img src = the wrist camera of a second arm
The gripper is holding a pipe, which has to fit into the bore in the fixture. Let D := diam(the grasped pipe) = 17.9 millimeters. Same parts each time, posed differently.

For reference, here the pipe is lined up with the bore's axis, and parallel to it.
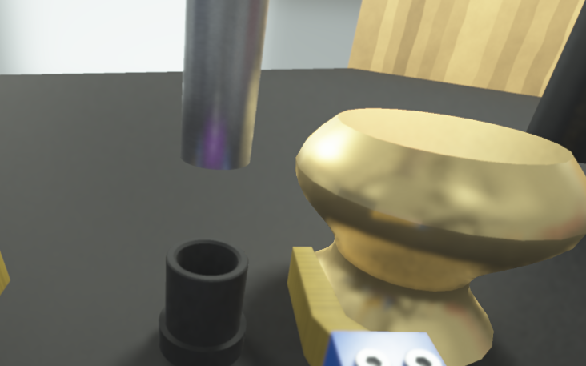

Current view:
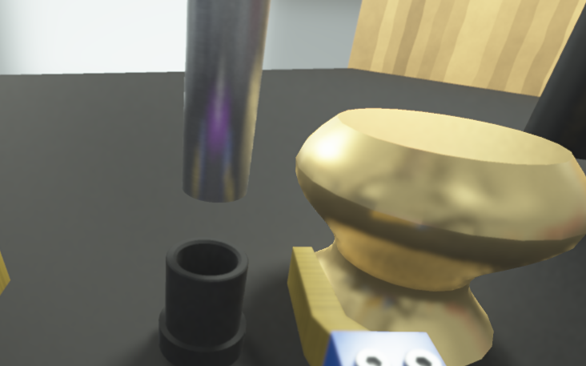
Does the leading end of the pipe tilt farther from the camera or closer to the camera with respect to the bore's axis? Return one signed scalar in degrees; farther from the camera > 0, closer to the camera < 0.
3
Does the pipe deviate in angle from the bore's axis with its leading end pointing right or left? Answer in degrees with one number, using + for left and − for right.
0
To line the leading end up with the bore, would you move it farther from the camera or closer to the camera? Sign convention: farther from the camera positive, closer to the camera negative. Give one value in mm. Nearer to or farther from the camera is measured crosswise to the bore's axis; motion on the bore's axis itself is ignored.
-2
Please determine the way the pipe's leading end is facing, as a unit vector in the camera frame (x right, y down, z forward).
[-0.07, 0.84, 0.53]

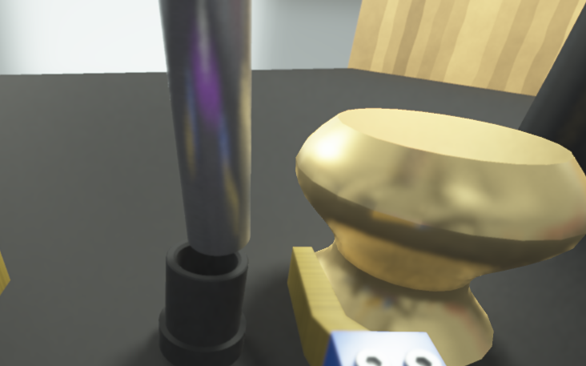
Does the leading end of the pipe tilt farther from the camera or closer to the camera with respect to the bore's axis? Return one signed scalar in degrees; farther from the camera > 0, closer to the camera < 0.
10
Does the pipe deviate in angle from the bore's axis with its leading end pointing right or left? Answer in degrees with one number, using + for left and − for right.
-7
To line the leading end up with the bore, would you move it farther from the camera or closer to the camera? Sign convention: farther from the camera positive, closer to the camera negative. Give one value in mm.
0
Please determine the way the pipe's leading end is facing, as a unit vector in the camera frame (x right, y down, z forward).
[0.05, 0.77, 0.63]

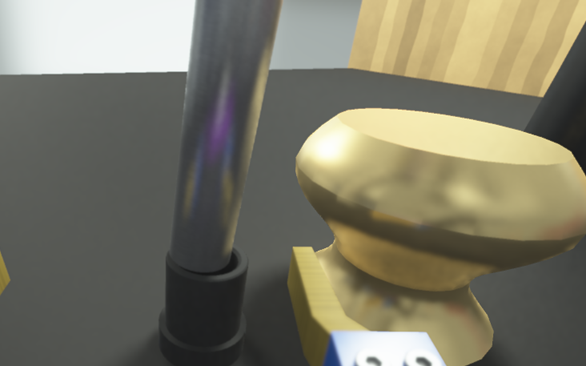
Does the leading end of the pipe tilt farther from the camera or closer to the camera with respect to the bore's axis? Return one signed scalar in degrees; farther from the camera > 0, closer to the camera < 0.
3
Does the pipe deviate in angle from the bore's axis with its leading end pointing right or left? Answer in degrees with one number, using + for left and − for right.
4
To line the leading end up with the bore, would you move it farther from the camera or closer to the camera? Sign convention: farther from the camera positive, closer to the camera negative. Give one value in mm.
0
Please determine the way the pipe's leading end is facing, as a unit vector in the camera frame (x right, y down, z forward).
[-0.15, 0.83, 0.53]

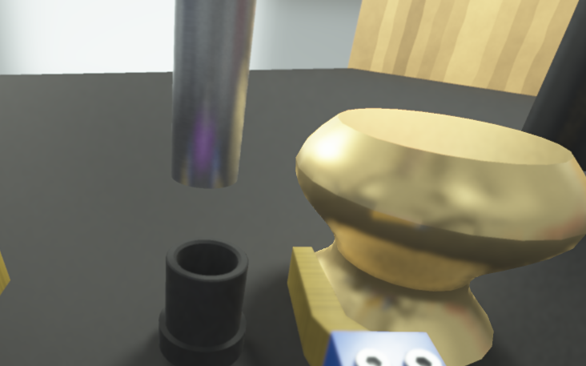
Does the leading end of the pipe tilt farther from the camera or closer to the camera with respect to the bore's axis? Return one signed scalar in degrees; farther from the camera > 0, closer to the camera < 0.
0
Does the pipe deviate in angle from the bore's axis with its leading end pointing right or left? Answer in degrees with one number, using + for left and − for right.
0
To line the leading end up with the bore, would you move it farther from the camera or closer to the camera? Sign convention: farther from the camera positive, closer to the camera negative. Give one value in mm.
-2
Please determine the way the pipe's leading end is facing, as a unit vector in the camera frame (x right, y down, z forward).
[-0.08, 0.87, 0.49]

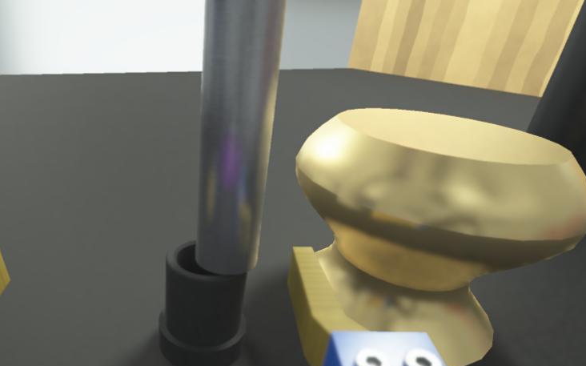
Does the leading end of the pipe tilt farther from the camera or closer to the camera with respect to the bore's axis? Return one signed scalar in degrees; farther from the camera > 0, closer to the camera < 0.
-2
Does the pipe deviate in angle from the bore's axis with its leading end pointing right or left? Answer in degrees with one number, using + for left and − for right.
-1
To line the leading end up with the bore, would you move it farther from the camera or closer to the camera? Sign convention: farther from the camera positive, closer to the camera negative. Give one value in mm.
1
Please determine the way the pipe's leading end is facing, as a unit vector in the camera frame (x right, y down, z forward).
[-0.05, 0.89, 0.45]

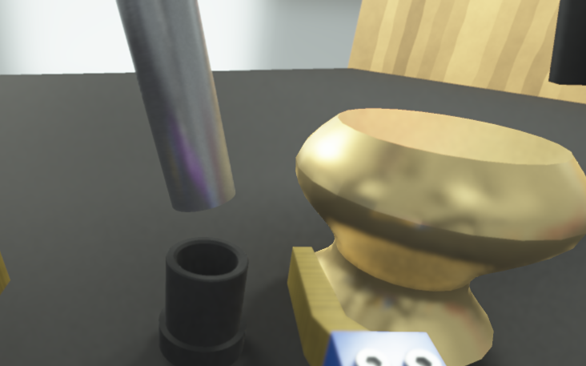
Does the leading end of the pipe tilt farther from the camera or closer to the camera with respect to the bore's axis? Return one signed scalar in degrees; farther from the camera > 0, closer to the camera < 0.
-3
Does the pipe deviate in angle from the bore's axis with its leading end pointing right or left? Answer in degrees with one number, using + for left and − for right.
-16
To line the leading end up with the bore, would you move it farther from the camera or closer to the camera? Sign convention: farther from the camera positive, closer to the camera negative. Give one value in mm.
-1
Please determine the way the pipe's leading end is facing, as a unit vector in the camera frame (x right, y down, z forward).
[0.20, 0.88, 0.43]

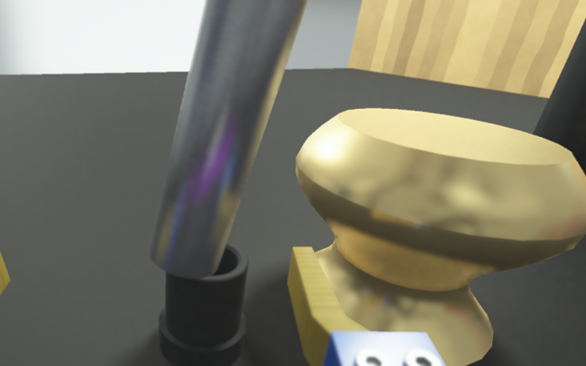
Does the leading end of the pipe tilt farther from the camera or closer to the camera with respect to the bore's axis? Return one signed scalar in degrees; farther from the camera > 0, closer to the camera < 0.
1
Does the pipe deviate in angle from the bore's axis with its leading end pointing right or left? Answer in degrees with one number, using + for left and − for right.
11
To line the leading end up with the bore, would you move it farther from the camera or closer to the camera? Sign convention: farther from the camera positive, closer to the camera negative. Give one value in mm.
15
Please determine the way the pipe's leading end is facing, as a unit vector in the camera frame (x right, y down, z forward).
[-0.27, 0.83, 0.48]
